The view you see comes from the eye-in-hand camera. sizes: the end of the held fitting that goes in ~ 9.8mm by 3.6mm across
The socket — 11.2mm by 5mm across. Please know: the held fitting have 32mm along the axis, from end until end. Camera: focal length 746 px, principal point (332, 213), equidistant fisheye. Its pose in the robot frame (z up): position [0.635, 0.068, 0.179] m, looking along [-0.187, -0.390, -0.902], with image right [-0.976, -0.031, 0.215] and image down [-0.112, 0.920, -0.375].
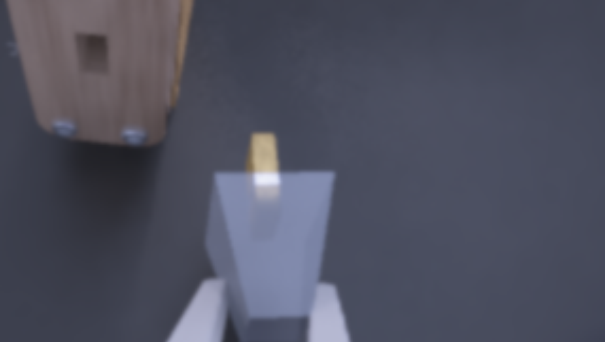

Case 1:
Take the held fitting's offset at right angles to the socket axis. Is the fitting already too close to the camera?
No

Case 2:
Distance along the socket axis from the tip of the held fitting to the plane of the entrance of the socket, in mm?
6 mm

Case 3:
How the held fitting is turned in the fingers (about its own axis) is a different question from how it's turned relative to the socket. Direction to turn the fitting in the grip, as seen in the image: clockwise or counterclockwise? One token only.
counterclockwise

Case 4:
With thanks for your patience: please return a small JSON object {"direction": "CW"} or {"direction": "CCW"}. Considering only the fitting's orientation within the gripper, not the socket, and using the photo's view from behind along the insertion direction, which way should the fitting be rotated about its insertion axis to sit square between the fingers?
{"direction": "CCW"}

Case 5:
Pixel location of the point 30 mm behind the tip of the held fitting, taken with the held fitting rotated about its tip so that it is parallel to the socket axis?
(246, 322)

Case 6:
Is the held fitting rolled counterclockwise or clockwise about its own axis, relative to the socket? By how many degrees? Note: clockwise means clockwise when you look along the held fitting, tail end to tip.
0 degrees

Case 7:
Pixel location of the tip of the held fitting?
(259, 149)

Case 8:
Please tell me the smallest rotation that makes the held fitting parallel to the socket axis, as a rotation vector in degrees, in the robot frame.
[-4, 0, -8]

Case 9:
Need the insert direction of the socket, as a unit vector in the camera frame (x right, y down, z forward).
[0.03, -0.92, 0.39]

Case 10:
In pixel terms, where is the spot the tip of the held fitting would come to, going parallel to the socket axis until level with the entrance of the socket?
(261, 119)

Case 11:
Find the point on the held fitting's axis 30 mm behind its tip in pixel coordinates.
(274, 319)

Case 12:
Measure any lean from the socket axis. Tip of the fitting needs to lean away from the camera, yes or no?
No

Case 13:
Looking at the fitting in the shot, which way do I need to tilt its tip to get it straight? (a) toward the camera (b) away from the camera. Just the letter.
a

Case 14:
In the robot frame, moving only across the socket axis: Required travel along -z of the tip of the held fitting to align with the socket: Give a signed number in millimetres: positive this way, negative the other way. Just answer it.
-14

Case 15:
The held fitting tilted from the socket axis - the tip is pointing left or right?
left

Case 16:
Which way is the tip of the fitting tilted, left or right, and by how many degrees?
Left, 8 degrees

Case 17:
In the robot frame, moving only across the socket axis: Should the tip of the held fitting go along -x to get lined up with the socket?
no

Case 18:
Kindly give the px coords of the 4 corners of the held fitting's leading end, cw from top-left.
(252, 134), (273, 134), (265, 162), (246, 162)

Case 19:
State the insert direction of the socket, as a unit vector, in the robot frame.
[0.00, -1.00, 0.00]
